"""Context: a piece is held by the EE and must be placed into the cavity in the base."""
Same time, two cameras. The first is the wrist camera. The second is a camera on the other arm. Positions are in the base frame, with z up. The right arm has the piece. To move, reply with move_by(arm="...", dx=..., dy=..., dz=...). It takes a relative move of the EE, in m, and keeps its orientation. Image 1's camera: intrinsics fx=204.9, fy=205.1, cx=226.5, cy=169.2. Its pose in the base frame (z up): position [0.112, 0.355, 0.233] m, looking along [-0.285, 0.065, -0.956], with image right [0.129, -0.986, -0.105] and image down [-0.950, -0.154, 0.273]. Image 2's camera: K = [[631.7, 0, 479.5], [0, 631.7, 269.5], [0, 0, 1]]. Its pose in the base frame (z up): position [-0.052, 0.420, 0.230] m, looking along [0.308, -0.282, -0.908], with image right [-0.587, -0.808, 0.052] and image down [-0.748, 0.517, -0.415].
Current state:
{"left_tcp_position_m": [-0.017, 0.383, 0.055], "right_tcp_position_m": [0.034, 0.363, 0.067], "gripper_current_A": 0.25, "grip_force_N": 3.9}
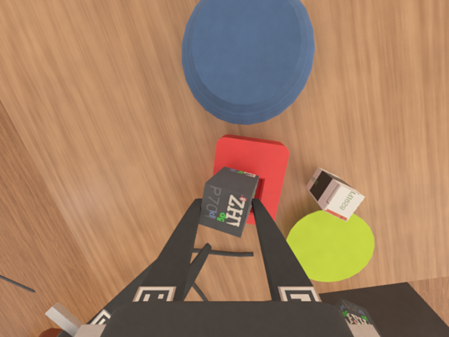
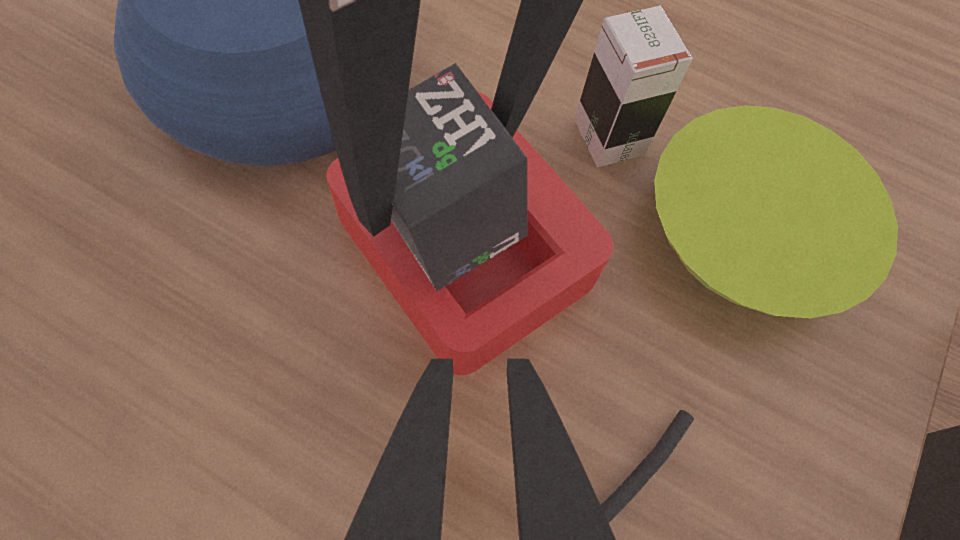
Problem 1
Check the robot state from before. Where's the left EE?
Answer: [-0.017, 0.383, 0.055]
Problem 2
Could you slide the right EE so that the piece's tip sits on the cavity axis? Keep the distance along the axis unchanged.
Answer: move_by(arm="right", dx=-0.009, dy=-0.005, dz=0.000)
